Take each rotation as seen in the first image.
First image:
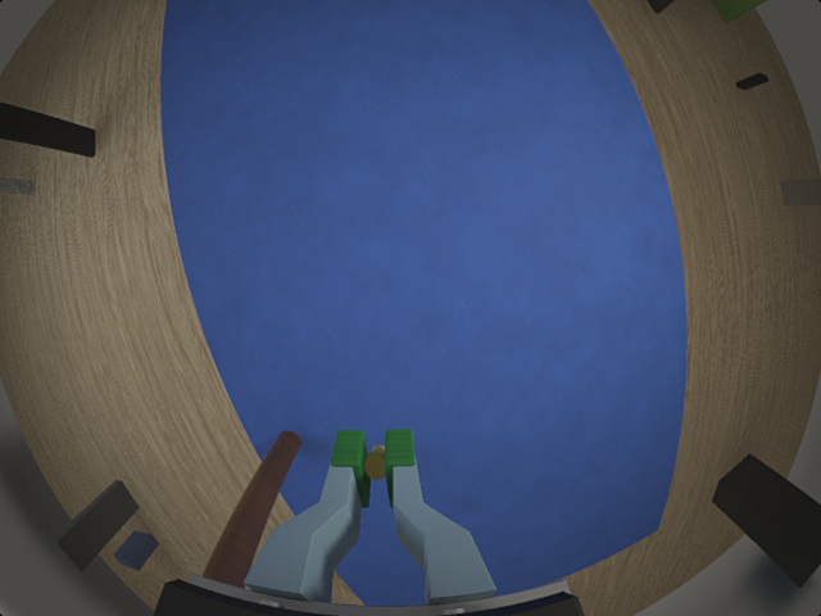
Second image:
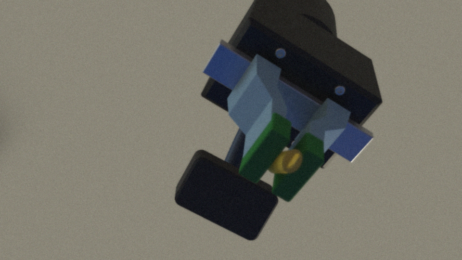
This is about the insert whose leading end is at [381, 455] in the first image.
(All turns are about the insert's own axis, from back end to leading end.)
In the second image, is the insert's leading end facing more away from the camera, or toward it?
Toward

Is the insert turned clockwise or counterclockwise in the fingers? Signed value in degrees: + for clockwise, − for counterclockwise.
-5
